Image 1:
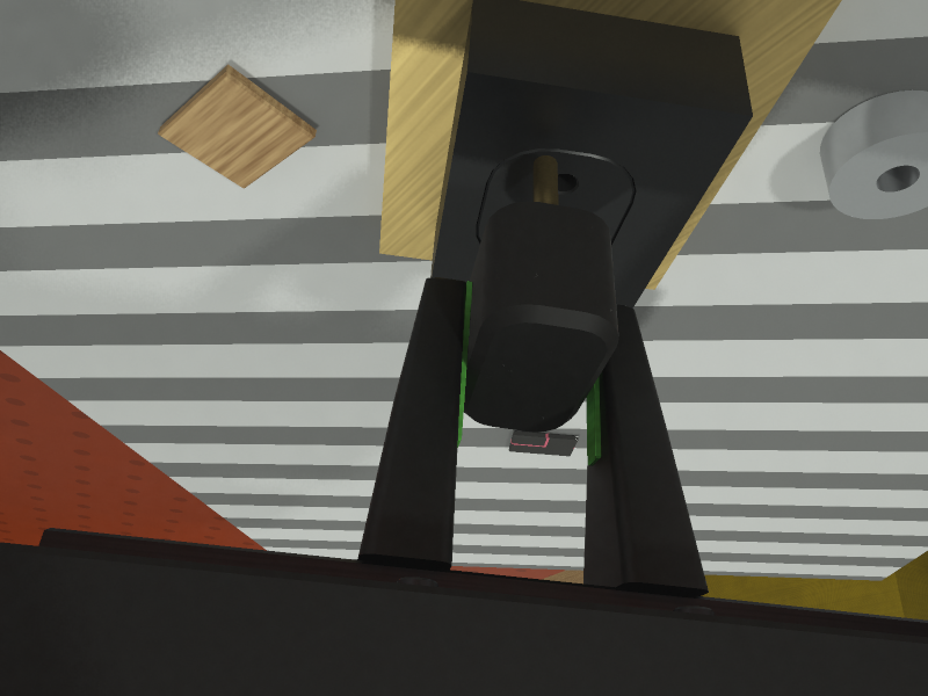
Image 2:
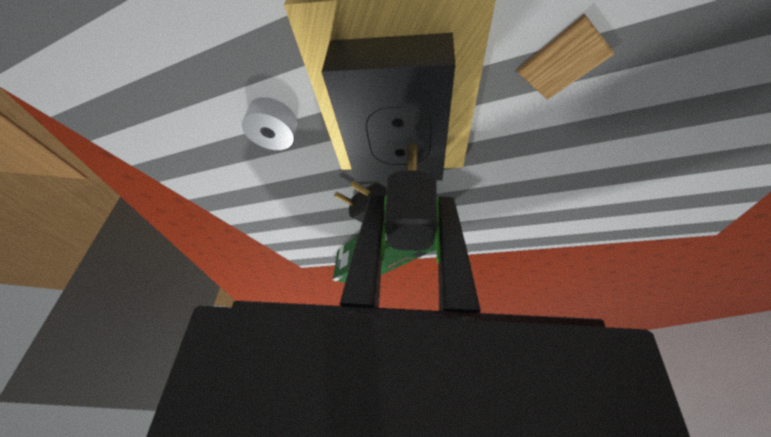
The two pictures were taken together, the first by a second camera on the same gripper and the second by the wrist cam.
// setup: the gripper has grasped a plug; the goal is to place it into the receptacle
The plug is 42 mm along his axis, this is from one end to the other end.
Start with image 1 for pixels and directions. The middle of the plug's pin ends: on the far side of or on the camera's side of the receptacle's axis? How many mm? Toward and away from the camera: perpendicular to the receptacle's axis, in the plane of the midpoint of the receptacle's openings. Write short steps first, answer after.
Image 1: tip at [532, 200], receptacle at [552, 215]
Image 2: tip at [412, 157], receptacle at [399, 139]
Let g be the gap along the axis, d the offset away from image 1's camera, and s the offset to the right in image 1
s ≈ -4.0 mm
In image 1 it looks -2.9 mm out along the axis: 0.77 g + 0.64 d + 0.01 s = -2.9
In image 2 it looks 8.4 mm out along the axis: 0.71 g - 0.67 d + 0.22 s = 8.4
Solving: g = 4.1 mm, d = -9.5 mm
Final answer: Camera's side, 9.5 mm
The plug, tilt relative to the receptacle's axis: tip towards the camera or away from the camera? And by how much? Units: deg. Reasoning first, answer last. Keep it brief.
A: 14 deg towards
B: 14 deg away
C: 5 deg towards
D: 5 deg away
If it were straight, the plug would be seen about 49° from end-on
It's seen about 44° from end-on
Its back end leans 49 - 44 = 5° towards the camera, so its tip points away from the camera
Final answer: D
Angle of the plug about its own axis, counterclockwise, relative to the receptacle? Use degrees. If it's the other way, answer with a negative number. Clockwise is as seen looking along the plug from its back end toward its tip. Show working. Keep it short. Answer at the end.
Across its tip, its midline runs from [521, 198] to [542, 202]
Matched to the receptacle, that would run from [521, 198] to [542, 201]
So it's rolled about 2° clockwise
Final answer: -2
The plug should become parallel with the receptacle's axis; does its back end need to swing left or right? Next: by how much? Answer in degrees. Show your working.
Tip at [532, 200]
30 mm back along its center line: [532, 324]
If it were straight, that would be at [528, 334]
The difference has a component of 3.3 px right
At about 5.86 px/mm, that's 3.3 / 5.86 = 0.6 mm
Its back end leans asin(0.6 / 30) = 1° that way, so its tip points left
Final answer: Left, 1 deg
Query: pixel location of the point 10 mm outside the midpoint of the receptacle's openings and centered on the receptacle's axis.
[551, 254]
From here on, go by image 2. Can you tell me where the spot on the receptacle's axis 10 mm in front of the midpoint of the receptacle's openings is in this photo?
[398, 155]
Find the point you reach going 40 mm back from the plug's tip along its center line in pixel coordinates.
[410, 235]
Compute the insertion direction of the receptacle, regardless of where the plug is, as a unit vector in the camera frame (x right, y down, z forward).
[0.06, -0.87, 0.49]
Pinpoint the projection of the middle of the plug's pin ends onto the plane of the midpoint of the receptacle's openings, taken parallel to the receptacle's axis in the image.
[412, 151]
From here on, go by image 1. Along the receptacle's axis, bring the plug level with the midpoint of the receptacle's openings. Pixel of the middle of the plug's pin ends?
[532, 183]
